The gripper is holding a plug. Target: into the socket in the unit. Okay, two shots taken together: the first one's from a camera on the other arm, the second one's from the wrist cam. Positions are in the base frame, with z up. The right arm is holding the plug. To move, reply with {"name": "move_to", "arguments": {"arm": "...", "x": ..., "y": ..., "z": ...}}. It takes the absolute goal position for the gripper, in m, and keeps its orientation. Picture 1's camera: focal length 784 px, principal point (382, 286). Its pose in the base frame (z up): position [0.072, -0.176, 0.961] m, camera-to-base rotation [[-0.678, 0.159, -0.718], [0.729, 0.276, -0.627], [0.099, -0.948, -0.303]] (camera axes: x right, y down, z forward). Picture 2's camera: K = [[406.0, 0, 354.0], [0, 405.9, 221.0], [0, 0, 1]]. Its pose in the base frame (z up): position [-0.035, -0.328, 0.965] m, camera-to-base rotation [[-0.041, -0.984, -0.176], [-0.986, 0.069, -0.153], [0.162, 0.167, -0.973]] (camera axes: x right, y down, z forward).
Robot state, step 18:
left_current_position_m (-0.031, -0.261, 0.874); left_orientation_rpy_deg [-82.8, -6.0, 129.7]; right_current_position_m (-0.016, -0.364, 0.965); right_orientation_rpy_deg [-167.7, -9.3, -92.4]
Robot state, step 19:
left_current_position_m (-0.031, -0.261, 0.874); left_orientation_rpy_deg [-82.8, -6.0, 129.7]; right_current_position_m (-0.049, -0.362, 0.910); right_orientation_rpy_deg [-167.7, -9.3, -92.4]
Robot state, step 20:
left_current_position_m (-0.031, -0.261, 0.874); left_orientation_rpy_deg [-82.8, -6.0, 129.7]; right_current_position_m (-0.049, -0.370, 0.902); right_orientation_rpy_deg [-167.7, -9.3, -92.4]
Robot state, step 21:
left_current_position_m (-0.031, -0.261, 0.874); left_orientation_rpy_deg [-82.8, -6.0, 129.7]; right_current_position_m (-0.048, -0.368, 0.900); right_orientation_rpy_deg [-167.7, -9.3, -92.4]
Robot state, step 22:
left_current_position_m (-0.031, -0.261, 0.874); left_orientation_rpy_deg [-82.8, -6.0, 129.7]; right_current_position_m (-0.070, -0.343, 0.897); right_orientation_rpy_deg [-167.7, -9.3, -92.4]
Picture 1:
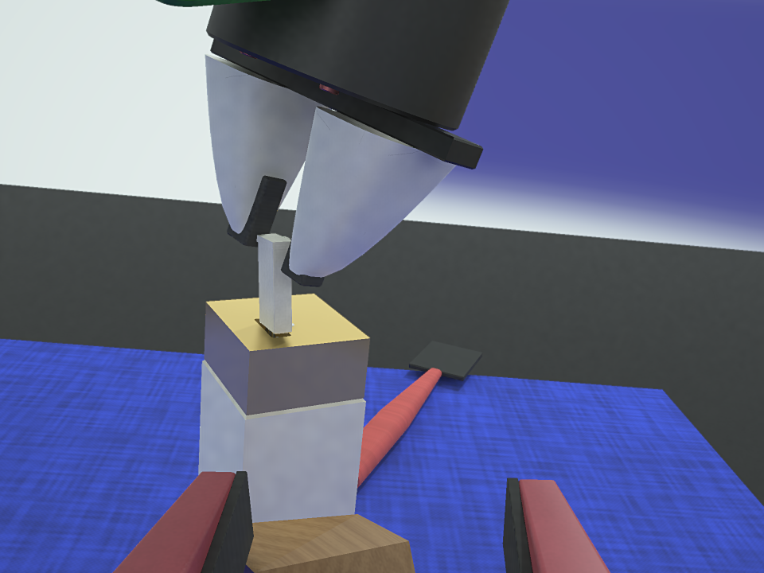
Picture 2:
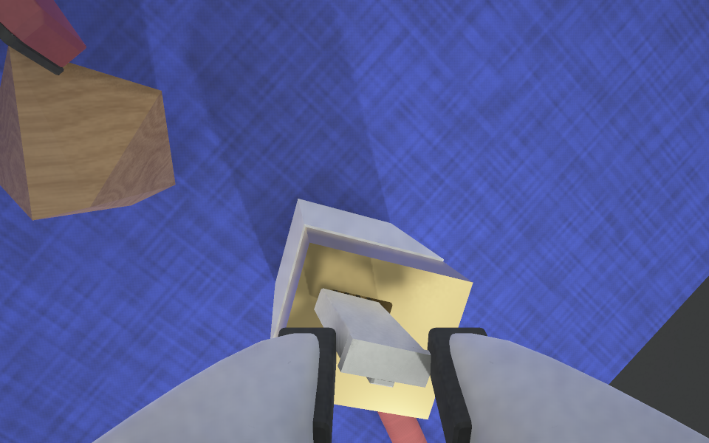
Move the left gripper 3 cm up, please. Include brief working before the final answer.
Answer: Now at (-0.031, -0.261, 0.874)
Move by (0.000, 0.000, 0.030)
x: -0.031 + 0.000 = -0.031
y: -0.261 + 0.000 = -0.261
z: 0.874 + 0.030 = 0.904
Answer: {"name": "move_to", "arguments": {"arm": "left", "x": -0.031, "y": -0.261, "z": 0.904}}
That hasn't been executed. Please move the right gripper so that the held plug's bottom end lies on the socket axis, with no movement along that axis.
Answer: {"name": "move_to", "arguments": {"arm": "right", "x": -0.071, "y": -0.346, "z": 0.897}}
